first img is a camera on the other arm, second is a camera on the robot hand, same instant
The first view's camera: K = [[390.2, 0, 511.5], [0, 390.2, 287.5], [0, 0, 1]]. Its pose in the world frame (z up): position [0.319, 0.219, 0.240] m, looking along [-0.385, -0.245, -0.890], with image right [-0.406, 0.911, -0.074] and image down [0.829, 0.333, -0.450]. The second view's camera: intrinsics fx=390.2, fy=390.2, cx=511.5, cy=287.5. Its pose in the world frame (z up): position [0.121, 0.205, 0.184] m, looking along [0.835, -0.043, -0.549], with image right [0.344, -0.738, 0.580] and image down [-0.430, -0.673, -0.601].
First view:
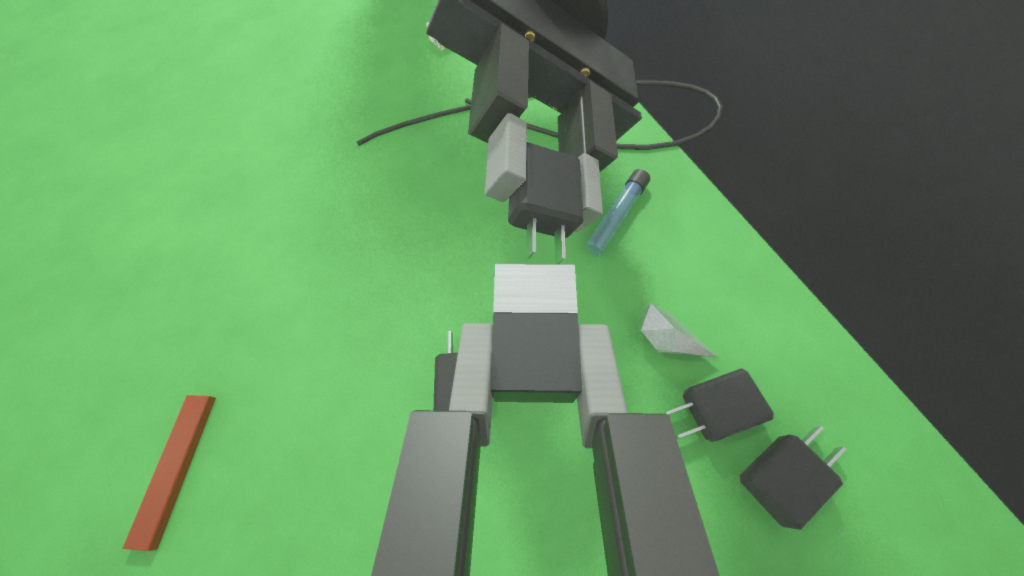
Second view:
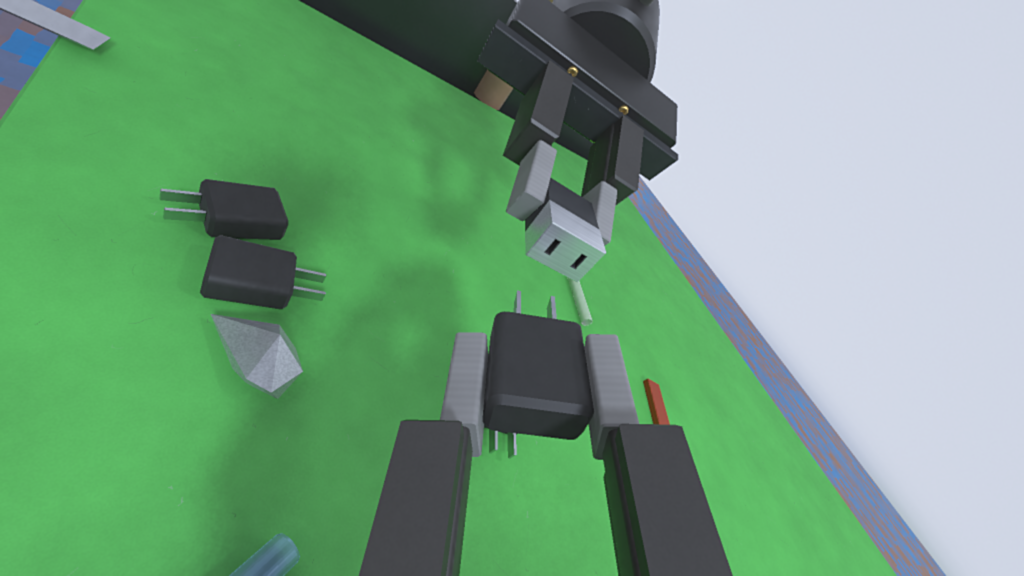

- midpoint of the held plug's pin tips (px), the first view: (545, 258)
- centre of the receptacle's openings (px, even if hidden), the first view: (533, 276)
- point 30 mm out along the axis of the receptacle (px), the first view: (533, 205)
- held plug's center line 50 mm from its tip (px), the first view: (545, 162)
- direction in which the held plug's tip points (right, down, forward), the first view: [-0.03, 0.90, -0.43]
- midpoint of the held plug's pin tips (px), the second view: (534, 299)
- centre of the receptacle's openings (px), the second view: (565, 254)
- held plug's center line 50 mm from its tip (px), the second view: (537, 418)
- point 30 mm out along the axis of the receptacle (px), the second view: (573, 307)
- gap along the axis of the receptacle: 15.5 mm
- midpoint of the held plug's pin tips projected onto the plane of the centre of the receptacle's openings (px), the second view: (533, 273)
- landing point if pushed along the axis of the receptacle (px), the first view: (546, 294)
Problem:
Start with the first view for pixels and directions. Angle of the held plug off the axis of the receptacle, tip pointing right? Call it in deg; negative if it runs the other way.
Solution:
-1
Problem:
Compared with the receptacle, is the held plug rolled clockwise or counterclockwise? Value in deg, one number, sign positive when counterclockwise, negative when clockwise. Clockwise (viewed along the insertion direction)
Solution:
+21
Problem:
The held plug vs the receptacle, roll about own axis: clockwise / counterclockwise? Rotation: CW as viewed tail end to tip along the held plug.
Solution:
counterclockwise
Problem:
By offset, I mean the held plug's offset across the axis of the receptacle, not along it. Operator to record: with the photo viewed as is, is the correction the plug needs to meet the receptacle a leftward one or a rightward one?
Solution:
Leftward
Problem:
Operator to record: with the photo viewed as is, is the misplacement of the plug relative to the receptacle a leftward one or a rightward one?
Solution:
Rightward
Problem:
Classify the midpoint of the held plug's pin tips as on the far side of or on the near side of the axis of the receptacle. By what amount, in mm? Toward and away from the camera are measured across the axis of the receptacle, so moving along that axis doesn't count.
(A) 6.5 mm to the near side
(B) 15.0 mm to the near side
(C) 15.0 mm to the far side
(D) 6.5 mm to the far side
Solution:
C
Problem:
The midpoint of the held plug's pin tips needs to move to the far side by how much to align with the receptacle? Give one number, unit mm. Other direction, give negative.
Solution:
-15.0
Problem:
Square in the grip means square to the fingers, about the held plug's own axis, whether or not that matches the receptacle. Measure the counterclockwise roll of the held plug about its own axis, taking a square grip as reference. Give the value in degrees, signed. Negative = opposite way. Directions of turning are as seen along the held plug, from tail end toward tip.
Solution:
-11
